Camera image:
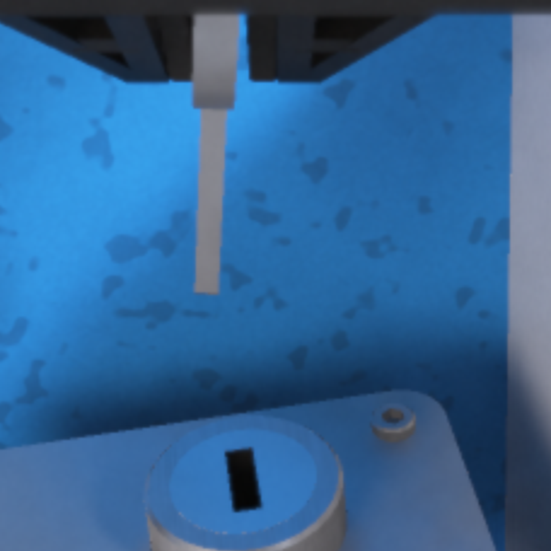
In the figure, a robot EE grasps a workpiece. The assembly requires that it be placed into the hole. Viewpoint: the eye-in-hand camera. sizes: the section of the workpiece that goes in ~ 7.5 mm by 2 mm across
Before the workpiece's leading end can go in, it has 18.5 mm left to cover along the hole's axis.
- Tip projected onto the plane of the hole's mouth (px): (227, 450)
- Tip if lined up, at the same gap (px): (223, 310)
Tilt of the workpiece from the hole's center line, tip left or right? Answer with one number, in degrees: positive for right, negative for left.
-6
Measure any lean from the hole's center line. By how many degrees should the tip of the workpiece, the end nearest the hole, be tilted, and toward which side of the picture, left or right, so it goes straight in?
6° to the right
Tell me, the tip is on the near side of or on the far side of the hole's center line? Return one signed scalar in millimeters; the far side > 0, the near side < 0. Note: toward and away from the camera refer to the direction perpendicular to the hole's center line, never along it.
4.1
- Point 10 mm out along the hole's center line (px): (232, 390)
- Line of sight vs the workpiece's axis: 43°
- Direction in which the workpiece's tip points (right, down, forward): [-0.06, 0.80, 0.59]
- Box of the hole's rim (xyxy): [224, 447, 262, 513]
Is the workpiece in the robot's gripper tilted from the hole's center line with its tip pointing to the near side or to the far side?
Far side
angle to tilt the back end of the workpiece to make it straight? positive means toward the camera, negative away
-14°
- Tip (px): (207, 284)
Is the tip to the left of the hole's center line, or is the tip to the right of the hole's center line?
Left
